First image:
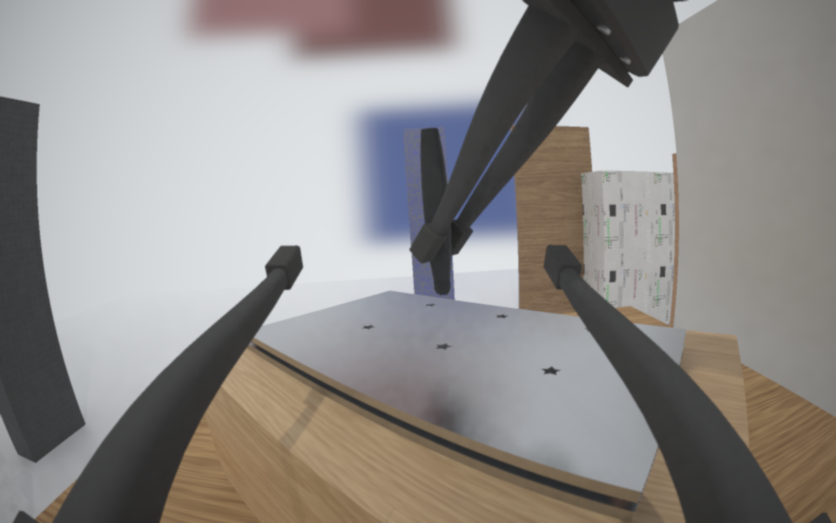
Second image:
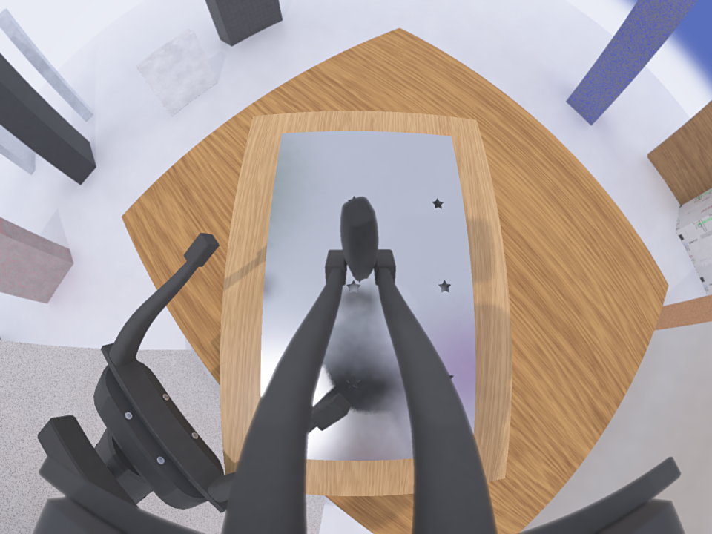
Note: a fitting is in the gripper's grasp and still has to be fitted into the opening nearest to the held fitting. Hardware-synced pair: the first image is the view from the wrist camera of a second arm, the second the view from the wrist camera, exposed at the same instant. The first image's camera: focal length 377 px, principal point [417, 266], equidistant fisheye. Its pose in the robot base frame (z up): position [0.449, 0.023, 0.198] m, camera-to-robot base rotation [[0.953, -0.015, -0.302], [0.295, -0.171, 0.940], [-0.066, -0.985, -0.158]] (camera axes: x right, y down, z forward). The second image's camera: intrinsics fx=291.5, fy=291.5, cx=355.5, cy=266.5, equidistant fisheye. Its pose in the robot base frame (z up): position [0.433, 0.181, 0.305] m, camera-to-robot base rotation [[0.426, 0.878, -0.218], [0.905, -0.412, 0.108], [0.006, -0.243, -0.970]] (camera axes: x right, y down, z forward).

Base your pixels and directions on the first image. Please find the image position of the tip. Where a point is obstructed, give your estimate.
[443, 293]
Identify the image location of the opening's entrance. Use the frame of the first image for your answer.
[443, 346]
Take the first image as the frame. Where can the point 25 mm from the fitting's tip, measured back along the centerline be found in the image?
[439, 243]
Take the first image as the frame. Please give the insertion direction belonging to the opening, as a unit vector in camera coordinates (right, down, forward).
[0.07, 0.99, 0.16]
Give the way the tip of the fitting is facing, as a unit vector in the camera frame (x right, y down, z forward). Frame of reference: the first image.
[0.09, 0.98, 0.18]
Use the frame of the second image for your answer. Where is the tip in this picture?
[360, 275]
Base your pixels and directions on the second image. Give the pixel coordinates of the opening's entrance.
[353, 287]
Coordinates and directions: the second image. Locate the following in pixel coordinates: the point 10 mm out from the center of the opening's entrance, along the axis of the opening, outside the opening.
[353, 284]
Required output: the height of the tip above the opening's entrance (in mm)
26.2
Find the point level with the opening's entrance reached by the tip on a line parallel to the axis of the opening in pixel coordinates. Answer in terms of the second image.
[359, 284]
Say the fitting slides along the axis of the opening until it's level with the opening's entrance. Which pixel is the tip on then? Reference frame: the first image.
[445, 343]
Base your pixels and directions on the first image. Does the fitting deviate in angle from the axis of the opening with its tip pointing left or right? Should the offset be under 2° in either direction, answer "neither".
neither
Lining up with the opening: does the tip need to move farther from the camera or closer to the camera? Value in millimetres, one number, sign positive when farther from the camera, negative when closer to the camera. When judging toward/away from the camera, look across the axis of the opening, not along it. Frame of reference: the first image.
-3.8
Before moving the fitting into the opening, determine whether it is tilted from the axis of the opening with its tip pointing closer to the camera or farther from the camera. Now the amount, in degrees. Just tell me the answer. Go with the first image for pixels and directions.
1° farther
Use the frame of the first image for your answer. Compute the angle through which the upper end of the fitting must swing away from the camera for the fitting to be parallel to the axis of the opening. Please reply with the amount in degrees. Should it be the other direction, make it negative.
1
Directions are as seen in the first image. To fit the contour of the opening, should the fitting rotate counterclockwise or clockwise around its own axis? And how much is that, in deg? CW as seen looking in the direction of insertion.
27° clockwise
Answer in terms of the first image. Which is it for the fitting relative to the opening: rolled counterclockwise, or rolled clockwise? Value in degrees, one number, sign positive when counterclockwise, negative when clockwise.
27
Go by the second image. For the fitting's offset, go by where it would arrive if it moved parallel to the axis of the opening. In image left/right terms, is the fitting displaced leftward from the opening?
No
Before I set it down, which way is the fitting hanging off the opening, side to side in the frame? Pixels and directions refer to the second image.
Right
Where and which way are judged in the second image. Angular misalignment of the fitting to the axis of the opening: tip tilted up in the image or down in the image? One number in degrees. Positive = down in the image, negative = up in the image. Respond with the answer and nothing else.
0
